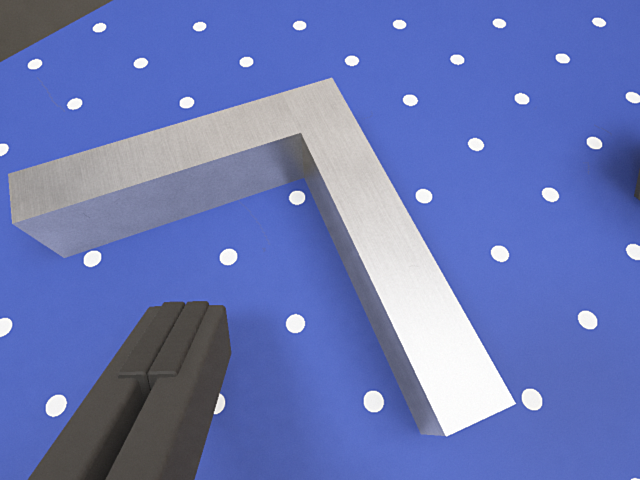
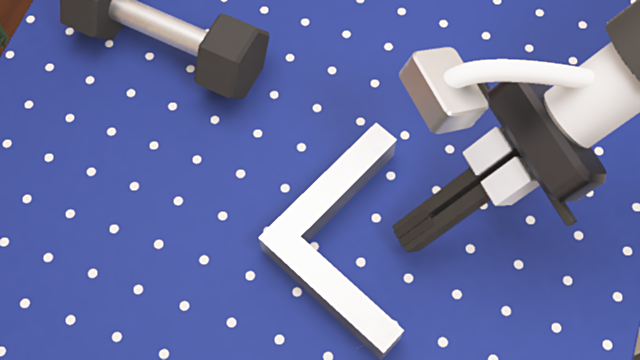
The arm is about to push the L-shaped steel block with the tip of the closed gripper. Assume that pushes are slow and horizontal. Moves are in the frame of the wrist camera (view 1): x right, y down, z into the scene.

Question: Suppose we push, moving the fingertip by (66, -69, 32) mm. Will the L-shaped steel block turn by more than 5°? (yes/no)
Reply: yes

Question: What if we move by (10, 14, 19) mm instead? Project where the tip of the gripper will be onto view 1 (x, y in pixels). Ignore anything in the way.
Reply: (234, 356)

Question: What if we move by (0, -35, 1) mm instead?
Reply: (191, 227)
